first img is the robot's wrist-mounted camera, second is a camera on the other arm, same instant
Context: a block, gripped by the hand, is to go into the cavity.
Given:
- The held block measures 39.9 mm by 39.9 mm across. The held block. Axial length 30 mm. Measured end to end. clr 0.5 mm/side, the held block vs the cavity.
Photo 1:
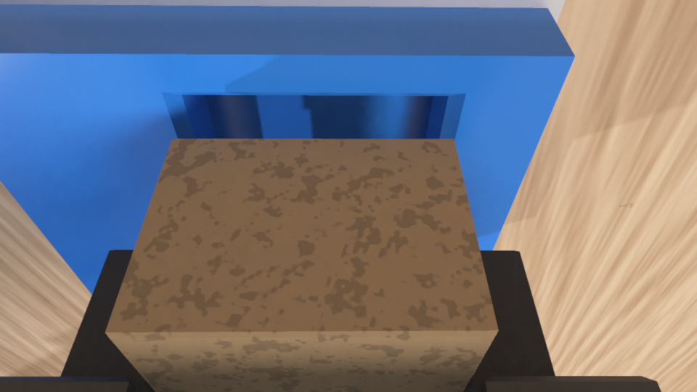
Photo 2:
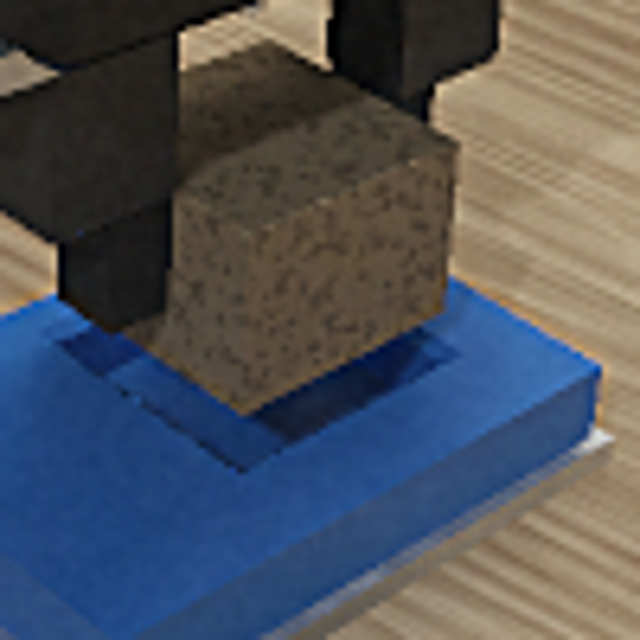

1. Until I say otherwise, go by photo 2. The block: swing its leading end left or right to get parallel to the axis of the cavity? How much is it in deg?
0°
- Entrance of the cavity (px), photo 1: (319, 192)
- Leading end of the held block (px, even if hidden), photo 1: (318, 222)
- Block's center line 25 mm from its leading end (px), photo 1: (313, 364)
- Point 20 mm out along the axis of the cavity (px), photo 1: (315, 289)
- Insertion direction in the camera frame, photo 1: [-0.01, -0.76, 0.65]
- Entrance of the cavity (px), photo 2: (251, 343)
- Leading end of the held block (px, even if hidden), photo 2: (253, 304)
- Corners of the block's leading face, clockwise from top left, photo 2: (63, 294), (262, 207), (440, 314), (243, 415)
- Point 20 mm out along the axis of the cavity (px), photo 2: (255, 229)
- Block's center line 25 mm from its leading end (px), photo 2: (258, 157)
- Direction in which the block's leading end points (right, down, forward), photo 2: [-0.11, 0.83, 0.55]
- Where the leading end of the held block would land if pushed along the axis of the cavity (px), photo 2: (252, 342)
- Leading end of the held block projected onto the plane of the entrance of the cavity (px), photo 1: (320, 192)
